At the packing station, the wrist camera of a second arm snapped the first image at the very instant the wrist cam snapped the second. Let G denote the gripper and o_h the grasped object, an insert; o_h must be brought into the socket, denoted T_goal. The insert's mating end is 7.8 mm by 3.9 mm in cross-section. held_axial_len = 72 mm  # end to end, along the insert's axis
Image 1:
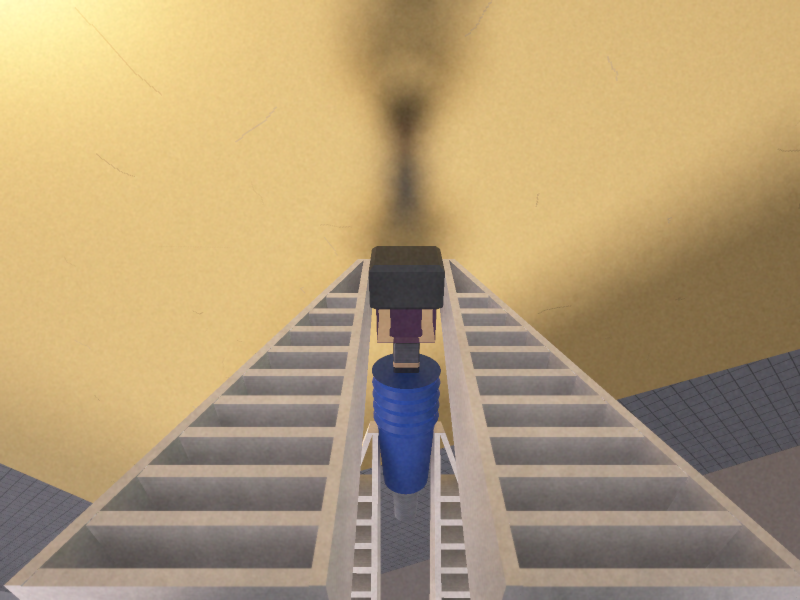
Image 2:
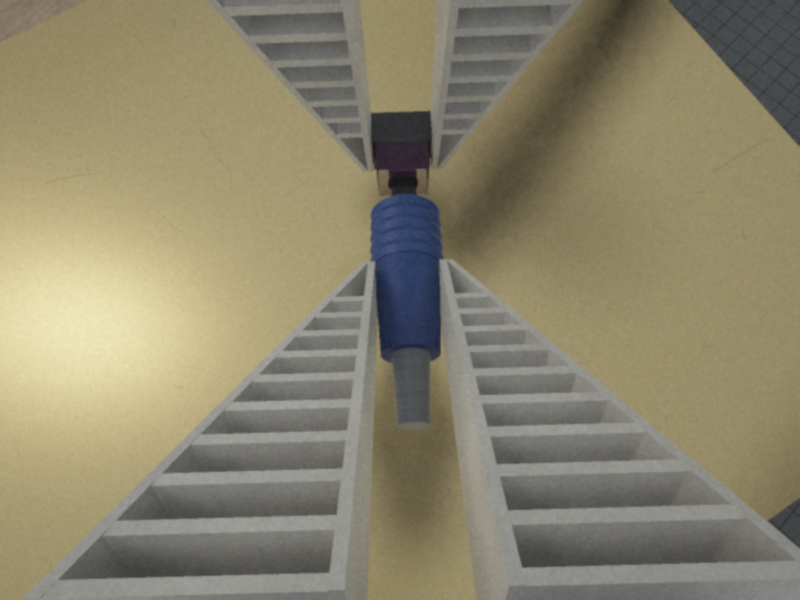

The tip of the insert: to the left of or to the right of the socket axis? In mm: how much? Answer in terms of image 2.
0.2 mm right

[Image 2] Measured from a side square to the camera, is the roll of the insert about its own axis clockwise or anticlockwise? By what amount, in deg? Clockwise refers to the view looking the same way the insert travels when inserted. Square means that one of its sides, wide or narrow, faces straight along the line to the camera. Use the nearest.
1.1 degrees clockwise

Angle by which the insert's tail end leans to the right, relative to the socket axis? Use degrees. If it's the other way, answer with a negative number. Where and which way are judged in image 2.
0.1

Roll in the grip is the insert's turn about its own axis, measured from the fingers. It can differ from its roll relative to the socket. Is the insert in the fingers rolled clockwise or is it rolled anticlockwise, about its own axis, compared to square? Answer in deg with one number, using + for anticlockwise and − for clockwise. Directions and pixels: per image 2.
0.0

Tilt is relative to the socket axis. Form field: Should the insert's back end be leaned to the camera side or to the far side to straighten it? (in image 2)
The back end should be leaned 4.1° to the far side.
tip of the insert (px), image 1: (406,340)
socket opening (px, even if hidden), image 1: (405,331)
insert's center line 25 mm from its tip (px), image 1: (406,408)
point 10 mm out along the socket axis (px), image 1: (405,359)
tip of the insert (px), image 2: (404,191)
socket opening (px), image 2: (403,183)
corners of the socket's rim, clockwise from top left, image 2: (388,178), (417,177), (417,188), (389,189)
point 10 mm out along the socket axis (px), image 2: (404,209)
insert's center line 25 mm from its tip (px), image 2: (406,257)
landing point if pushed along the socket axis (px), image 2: (403,183)
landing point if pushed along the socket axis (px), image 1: (406,331)
